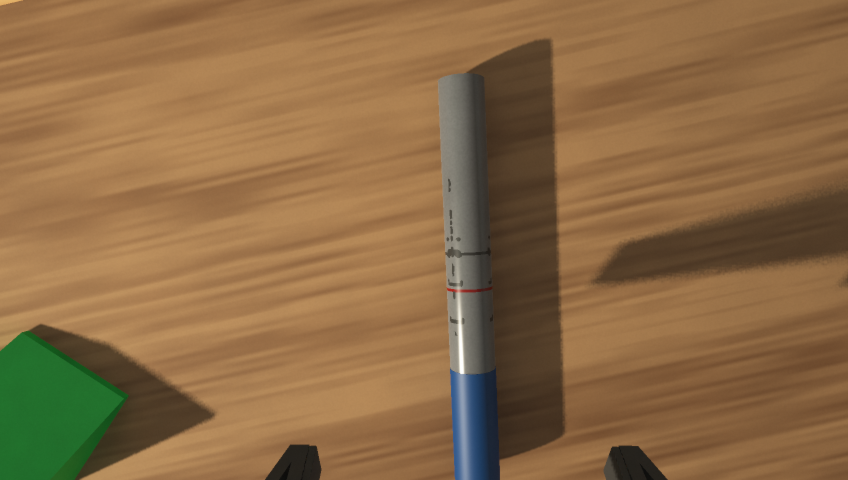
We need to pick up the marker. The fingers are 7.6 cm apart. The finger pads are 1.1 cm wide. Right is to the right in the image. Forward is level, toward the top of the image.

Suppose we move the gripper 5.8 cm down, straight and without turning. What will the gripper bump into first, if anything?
The table

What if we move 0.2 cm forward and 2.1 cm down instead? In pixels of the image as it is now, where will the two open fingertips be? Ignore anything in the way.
[334, 417] and [581, 418]

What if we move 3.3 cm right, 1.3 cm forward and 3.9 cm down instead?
[438, 364] and [658, 364]
